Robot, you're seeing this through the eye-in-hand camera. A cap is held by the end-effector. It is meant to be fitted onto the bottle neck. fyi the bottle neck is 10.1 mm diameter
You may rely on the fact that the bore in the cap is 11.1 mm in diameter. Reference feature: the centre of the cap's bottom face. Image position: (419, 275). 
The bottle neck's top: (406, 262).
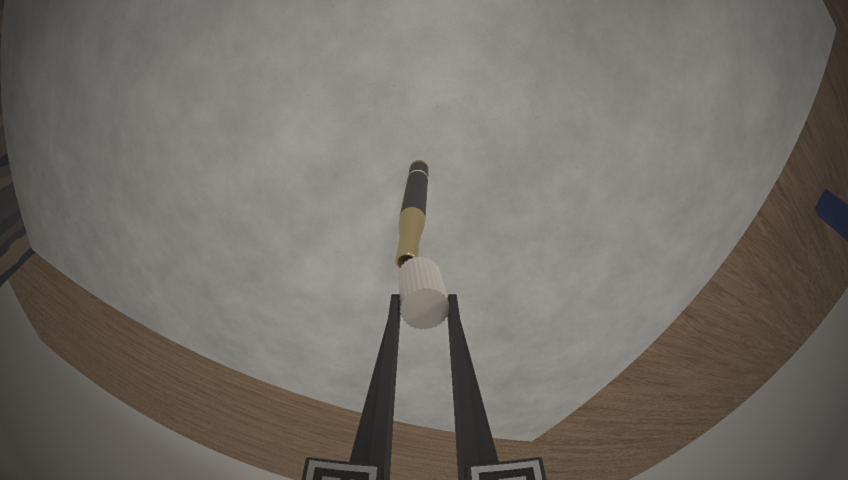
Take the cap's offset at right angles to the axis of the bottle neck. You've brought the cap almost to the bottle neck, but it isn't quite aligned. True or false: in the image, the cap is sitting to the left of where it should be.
False
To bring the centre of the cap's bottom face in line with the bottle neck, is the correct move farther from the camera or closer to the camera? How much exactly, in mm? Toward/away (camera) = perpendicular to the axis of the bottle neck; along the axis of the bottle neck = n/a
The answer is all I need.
4.7 mm farther
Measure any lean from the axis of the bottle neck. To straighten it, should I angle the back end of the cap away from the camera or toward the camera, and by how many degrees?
Away from the camera, 11 degrees
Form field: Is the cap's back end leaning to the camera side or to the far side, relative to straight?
The back end leans 11° to the camera side.
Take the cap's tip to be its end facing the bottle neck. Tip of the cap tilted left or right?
Left
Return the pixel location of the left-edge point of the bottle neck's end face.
(395, 261)
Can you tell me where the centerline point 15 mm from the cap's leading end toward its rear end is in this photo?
(422, 295)
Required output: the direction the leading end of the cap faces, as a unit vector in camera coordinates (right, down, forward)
[-0.10, -0.38, 0.92]
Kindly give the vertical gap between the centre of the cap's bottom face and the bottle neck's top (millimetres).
14.4
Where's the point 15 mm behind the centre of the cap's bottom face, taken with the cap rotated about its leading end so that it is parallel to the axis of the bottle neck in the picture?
(417, 301)
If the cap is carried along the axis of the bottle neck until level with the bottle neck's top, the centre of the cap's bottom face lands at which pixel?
(420, 255)
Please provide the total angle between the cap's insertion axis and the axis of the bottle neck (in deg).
13
